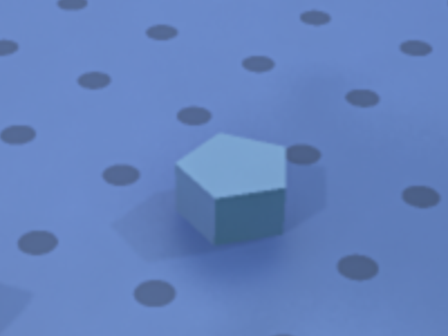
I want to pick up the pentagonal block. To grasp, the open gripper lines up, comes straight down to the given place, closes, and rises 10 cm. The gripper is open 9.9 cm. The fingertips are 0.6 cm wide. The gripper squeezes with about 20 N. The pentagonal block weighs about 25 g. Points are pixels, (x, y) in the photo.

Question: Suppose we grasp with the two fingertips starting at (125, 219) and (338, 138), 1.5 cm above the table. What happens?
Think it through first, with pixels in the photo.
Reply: Way in: clear.
The fingers overlap it by 0.7 cm from their tips.
Width at the pads: 4.1 cm
Once gripped, the pads press on it head-on.
Weight: about 25 g
Center of mass: (235, 188), 0.2 cm horizontally from the middle of where it's gripped
The pads can hold that.
Answer: It's held firmly, and lifts cleanly.
